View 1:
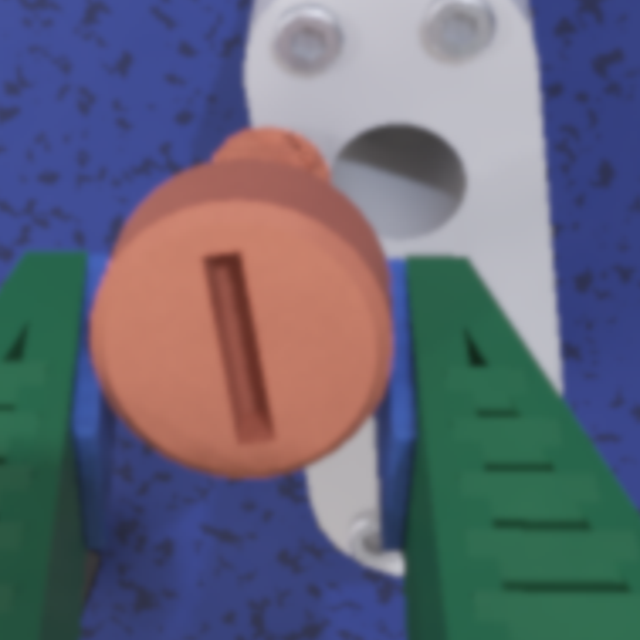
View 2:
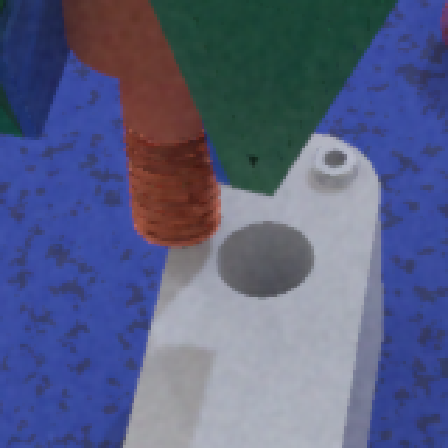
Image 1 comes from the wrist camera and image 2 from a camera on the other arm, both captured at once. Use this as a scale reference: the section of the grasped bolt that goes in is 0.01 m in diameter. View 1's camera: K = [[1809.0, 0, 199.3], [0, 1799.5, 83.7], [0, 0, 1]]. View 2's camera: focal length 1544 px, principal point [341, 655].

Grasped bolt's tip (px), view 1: [269, 183]
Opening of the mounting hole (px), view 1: [398, 182]
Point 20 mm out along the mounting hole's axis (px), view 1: [397, 325]
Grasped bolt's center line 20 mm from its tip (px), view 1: [252, 277]
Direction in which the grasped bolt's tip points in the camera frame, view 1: [0.09, -0.27, 0.96]
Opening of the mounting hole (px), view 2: [265, 259]
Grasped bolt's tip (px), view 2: [177, 222]
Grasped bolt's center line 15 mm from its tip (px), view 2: [168, 100]
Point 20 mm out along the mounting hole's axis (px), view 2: [248, 120]
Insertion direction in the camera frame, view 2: [0.04, 0.46, 0.89]
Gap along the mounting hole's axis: 2.4 mm
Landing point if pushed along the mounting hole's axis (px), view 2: [180, 237]
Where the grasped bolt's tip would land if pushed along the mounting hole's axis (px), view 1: [271, 168]

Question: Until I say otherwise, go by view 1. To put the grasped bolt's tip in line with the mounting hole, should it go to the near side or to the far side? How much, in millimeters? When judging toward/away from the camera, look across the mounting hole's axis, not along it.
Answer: 0.5 mm to the far side

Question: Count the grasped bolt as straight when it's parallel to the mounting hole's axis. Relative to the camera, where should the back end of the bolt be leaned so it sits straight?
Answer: Away from the camera

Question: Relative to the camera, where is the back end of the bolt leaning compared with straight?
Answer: Toward the camera

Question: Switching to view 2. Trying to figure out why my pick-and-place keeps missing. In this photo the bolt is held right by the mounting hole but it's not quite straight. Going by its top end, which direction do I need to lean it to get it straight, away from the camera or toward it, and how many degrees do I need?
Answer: Toward the camera, 10°
